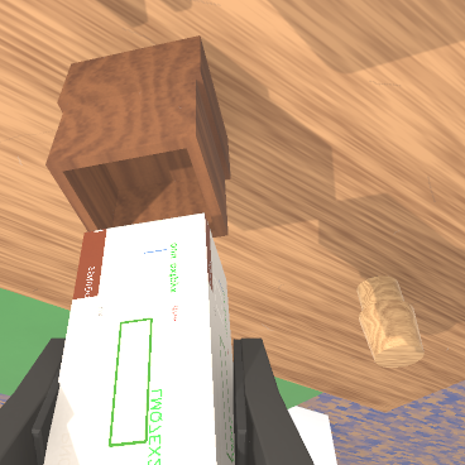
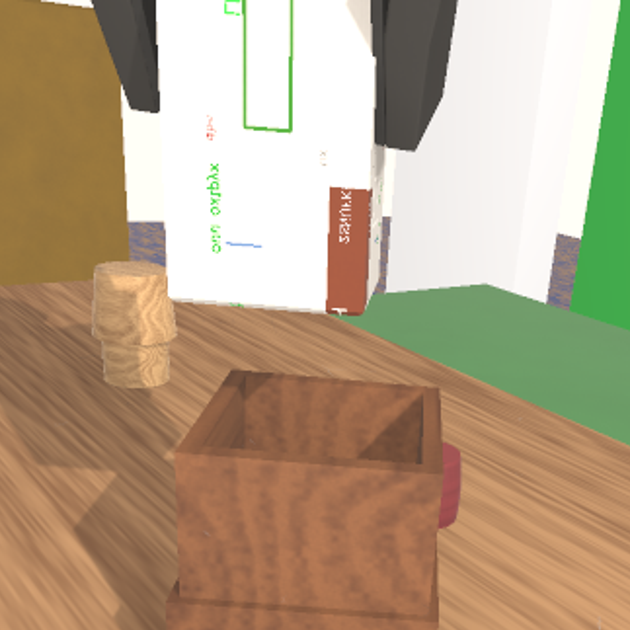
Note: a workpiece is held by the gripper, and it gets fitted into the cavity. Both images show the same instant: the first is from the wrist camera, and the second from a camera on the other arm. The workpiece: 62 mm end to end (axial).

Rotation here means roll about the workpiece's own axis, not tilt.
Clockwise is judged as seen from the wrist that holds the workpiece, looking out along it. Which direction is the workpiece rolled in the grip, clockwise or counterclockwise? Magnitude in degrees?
10° counterclockwise
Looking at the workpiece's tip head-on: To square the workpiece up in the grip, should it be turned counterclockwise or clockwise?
counterclockwise
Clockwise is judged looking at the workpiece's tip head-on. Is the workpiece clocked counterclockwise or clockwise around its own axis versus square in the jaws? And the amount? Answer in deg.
10° clockwise
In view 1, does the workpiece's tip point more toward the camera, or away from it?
away
